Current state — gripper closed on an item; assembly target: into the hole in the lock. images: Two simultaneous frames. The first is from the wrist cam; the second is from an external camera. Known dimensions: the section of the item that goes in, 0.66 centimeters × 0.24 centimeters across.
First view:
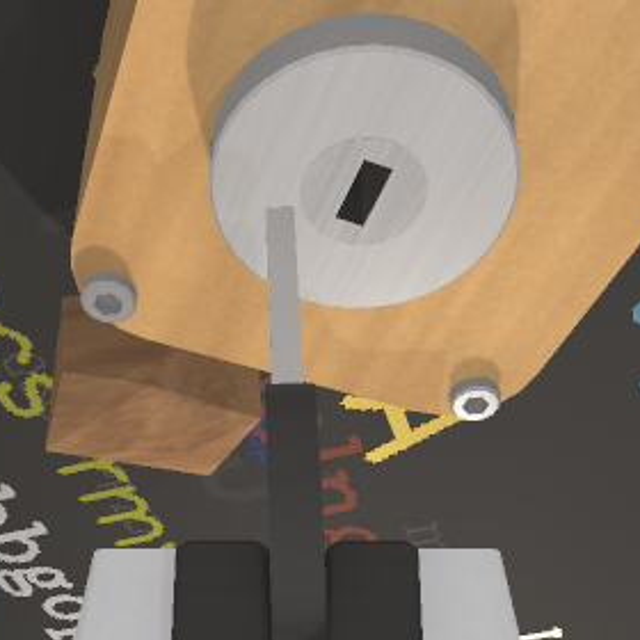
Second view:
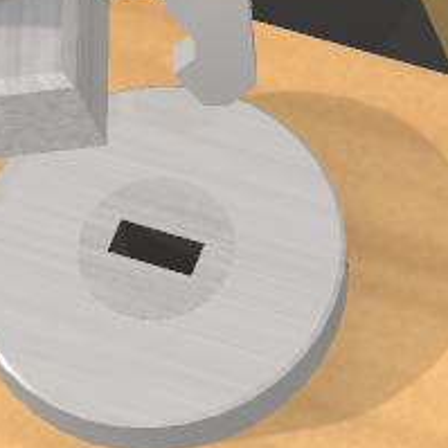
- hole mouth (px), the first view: (363, 193)
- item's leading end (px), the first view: (279, 216)
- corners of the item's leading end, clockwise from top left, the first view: (265, 207), (293, 207), (293, 225), (266, 226)
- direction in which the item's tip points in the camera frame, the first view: [-0.04, -0.84, 0.54]
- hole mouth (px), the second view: (156, 247)
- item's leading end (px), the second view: (216, 92)
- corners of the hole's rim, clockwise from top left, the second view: (121, 219), (204, 243), (191, 276), (107, 251)
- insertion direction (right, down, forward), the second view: [0.00, 0.55, 0.84]
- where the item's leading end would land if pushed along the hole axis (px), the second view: (226, 155)
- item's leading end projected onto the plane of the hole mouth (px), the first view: (280, 142)

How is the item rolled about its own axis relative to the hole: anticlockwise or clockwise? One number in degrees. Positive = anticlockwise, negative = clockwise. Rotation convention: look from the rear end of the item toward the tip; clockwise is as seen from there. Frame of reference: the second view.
21

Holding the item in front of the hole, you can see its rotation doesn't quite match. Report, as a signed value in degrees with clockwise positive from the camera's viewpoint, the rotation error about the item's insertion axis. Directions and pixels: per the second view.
-21 degrees

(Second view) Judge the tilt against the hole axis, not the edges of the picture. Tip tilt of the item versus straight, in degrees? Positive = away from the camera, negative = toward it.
+2°

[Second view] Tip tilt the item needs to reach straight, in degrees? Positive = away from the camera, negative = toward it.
-2°

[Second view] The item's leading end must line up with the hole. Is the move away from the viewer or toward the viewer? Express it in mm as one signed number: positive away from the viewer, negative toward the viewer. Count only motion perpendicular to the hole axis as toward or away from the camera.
-7.1

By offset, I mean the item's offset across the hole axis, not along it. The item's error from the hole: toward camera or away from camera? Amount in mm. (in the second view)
Away from camera, 7.1 mm.

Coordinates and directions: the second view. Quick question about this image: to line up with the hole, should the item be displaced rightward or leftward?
It should be displaced leftward.

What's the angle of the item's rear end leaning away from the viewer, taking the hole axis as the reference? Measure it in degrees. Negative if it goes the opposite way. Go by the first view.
-1

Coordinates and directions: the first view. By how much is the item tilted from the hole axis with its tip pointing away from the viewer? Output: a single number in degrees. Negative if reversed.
1
